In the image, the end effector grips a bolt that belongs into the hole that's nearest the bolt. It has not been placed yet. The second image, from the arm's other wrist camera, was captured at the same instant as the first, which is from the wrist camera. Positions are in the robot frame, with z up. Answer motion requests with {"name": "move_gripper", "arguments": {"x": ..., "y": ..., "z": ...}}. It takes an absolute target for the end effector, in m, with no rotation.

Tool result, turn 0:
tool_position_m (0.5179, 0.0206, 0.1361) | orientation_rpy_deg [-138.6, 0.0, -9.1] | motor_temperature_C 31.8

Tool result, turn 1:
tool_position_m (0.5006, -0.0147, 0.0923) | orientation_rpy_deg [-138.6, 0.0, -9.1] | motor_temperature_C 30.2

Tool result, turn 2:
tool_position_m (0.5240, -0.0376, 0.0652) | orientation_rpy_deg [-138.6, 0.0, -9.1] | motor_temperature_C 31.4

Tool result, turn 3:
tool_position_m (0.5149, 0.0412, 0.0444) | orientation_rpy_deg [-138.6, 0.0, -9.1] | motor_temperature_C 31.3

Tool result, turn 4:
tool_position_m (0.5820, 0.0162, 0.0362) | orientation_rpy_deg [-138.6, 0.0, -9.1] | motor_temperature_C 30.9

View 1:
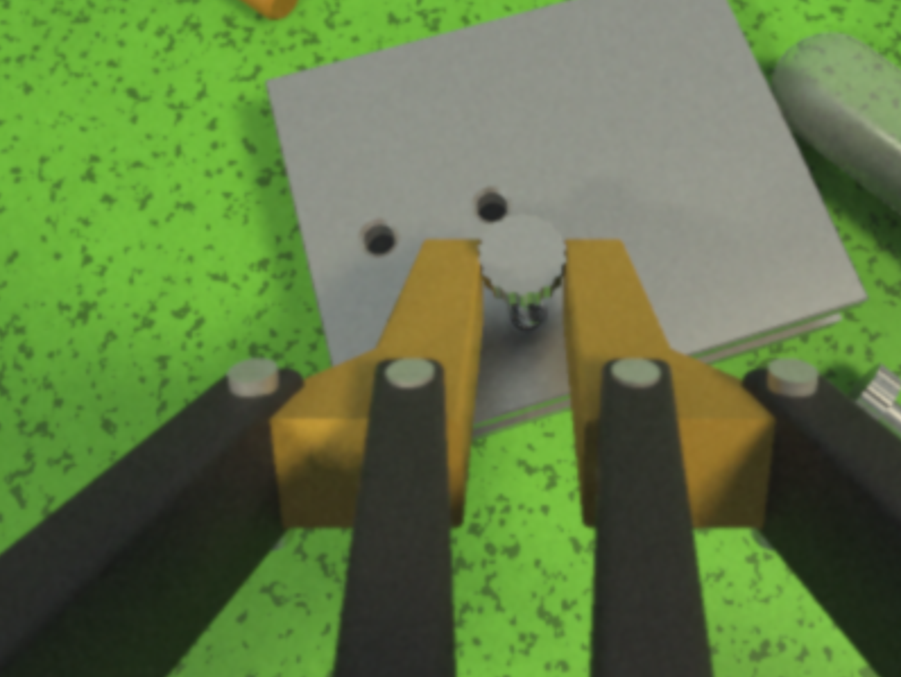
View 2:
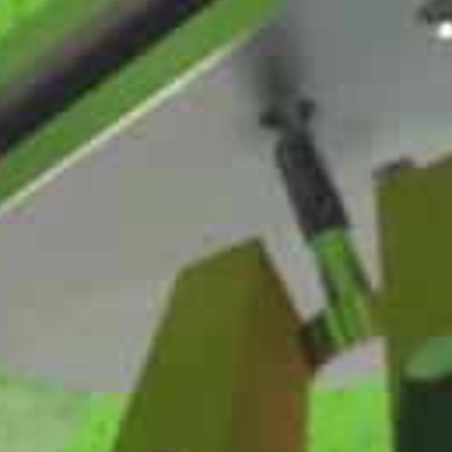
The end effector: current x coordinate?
0.5820 m
